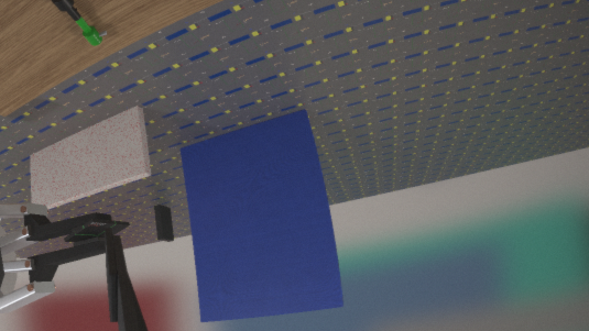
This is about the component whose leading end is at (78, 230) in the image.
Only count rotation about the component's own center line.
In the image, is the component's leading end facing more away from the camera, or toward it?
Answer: toward

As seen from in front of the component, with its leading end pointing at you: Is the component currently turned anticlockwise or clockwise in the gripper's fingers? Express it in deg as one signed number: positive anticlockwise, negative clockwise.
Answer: 15.0

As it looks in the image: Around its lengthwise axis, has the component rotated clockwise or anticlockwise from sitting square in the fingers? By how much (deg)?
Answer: anticlockwise, 15.0°
